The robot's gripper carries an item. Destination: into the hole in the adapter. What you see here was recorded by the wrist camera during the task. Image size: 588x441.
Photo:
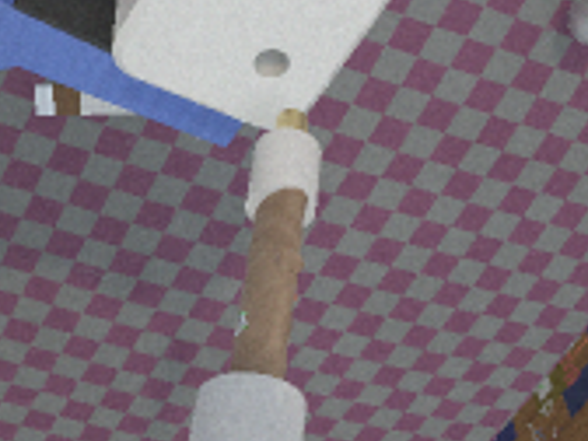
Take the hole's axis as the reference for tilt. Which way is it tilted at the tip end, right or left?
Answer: right
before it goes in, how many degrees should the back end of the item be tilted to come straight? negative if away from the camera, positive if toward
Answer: +3°
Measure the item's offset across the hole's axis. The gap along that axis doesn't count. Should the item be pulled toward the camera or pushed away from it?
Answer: pulled
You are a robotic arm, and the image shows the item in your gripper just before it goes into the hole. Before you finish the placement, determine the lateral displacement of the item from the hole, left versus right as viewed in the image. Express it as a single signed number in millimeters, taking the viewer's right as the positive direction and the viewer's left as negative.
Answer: +2.0 mm
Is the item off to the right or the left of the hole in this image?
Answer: The right
